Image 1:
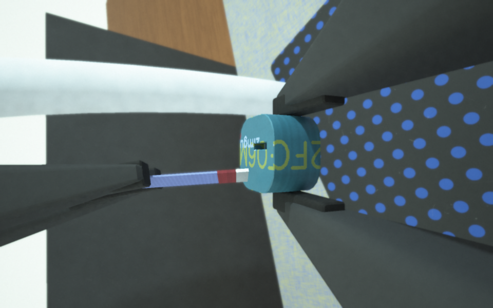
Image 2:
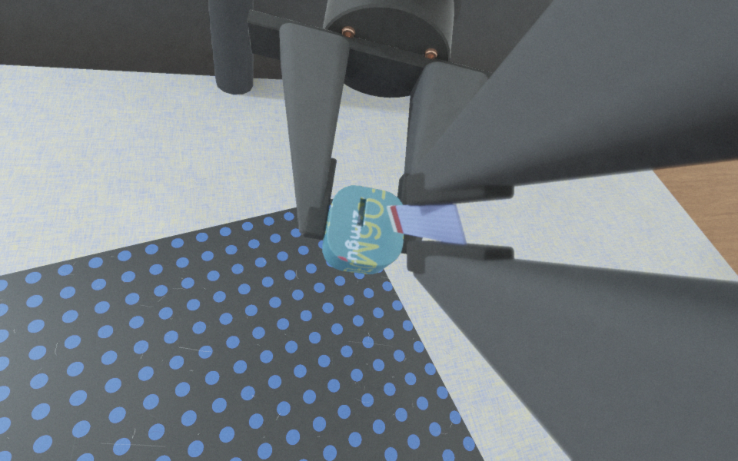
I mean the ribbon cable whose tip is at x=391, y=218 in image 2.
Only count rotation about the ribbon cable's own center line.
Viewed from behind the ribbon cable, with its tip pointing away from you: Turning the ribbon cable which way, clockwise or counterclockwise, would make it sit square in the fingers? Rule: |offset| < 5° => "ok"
clockwise
